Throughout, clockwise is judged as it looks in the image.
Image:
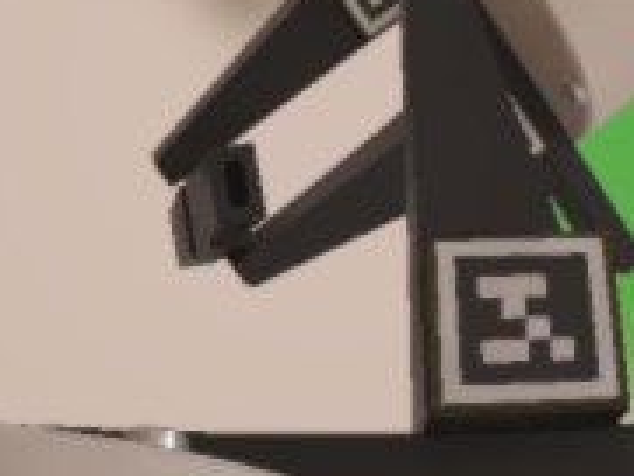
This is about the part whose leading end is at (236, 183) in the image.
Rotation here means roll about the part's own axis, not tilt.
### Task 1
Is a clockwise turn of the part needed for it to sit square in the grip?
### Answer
No

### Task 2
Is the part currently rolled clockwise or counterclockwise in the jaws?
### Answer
Clockwise
